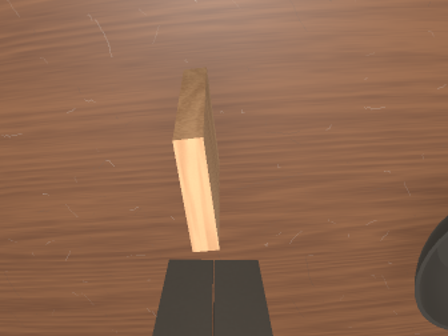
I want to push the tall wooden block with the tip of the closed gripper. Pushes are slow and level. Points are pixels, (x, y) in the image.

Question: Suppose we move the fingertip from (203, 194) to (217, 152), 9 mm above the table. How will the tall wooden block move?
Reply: It slides, and turns counterclockwise by about 10° (seen from above).
